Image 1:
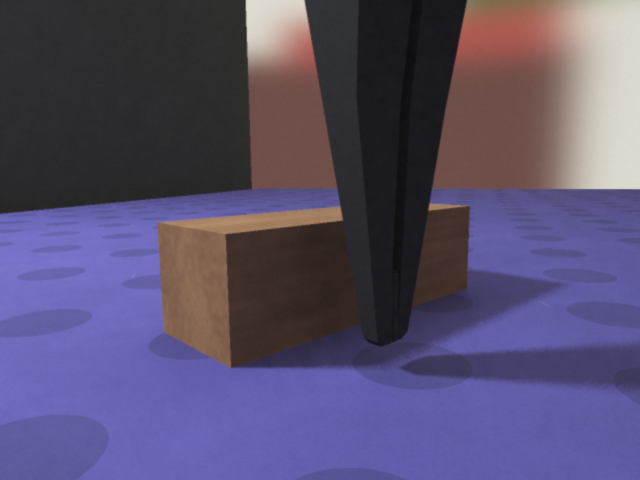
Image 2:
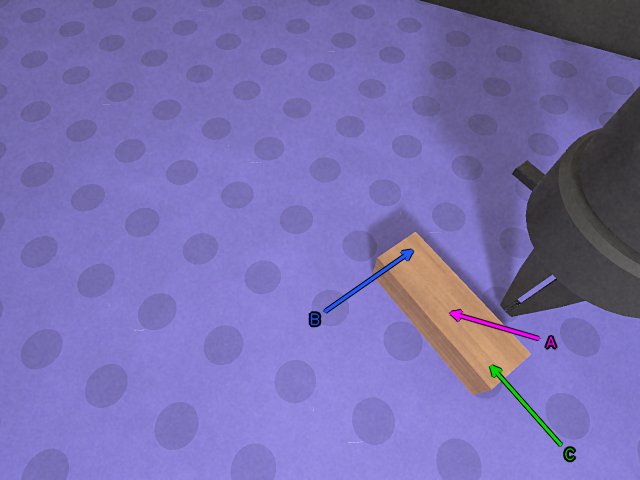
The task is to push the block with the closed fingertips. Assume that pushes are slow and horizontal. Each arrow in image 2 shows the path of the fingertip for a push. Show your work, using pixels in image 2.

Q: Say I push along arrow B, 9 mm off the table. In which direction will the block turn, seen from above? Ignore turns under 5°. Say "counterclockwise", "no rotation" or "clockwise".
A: Center of mass: (443, 310)
Path: (325, 311) to (411, 251)
Looking along the push, its line passes 50 mm left of the center of mass.
Pushing on the left turns it clockwise.
Answer: clockwise
